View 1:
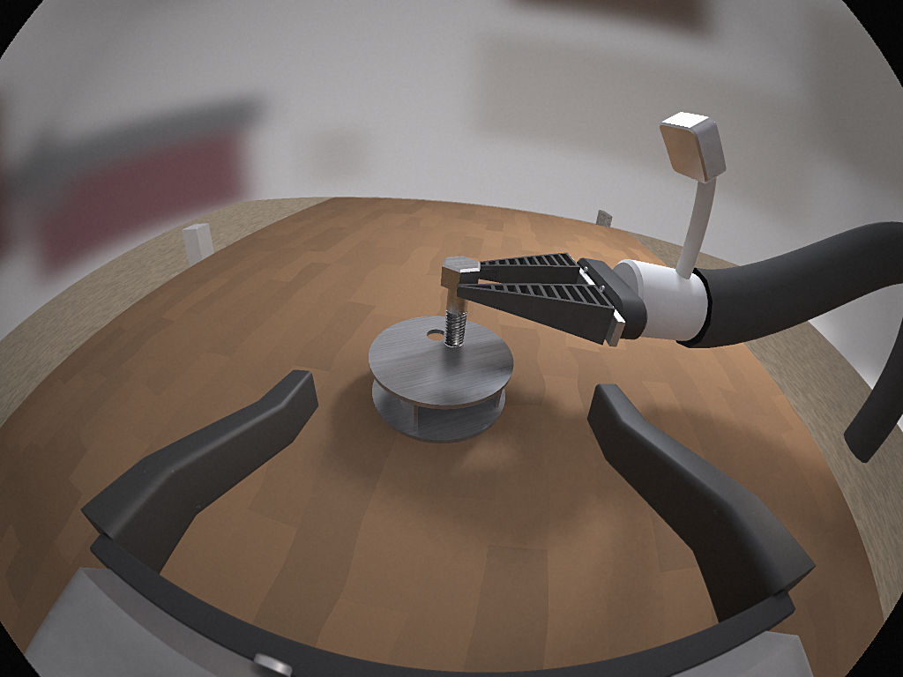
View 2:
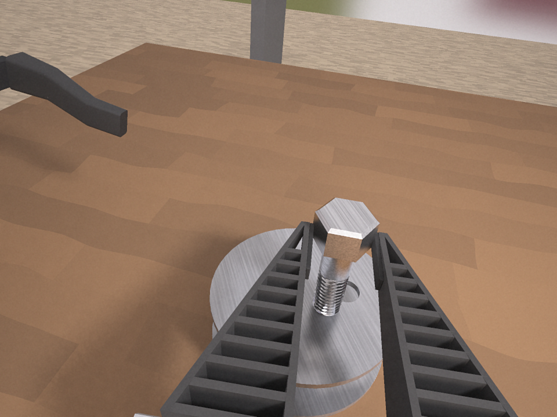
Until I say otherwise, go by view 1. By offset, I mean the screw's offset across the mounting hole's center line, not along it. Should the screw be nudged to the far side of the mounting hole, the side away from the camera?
Yes
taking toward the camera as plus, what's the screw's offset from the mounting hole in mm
+11 mm
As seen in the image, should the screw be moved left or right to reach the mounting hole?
Left
